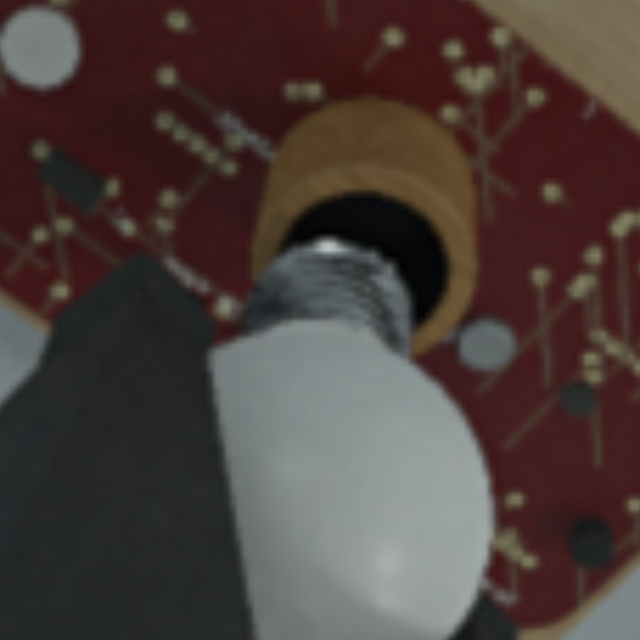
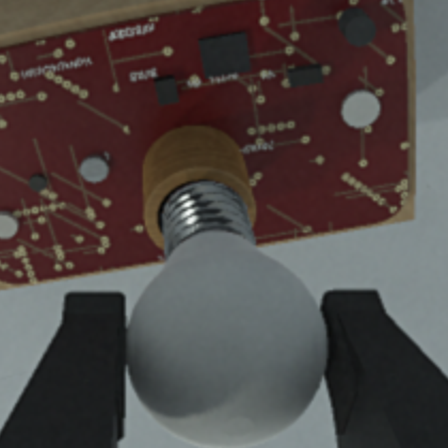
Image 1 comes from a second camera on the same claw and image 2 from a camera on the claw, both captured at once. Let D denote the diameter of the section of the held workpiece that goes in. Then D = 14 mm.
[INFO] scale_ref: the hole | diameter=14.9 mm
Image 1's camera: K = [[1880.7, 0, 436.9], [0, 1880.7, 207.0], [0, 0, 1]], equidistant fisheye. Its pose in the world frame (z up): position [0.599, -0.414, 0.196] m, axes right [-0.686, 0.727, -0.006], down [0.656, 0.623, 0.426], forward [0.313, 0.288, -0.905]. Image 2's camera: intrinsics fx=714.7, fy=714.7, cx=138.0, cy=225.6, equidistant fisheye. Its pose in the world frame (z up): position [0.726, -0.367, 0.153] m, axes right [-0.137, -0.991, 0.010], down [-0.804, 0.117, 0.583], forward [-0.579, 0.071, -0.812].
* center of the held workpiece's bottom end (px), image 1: (329, 313)
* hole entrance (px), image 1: (363, 270)
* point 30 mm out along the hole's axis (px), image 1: (345, 464)
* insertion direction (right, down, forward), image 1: [0.01, -0.43, 0.90]
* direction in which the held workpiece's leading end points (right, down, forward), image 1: [0.01, -0.42, 0.91]
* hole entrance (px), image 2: (200, 216)
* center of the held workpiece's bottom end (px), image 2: (204, 215)
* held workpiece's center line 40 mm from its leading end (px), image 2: (235, 407)
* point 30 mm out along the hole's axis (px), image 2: (217, 343)
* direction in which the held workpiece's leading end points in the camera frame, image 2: [-0.02, -0.58, 0.81]
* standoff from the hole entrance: 4 mm
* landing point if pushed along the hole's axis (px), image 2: (202, 200)
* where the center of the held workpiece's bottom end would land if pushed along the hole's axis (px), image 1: (332, 290)
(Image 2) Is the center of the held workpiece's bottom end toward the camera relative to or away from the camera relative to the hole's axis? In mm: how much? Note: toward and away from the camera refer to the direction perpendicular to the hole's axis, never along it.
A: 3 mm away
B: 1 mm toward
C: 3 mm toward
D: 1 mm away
C
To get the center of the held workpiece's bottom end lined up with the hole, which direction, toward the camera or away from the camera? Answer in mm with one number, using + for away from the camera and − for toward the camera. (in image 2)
3
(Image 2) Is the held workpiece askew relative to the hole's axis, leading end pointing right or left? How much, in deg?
left, 1°
